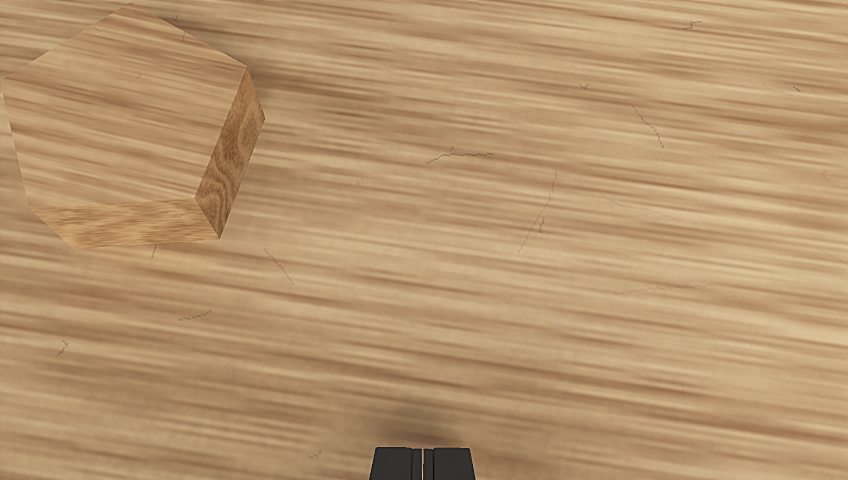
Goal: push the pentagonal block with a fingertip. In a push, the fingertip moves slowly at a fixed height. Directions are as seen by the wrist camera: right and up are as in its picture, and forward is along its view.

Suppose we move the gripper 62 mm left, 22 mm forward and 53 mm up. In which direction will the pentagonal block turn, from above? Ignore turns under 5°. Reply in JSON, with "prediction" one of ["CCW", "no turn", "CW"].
{"prediction": "CW"}

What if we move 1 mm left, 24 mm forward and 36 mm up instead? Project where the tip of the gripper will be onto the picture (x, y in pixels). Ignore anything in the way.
(414, 242)
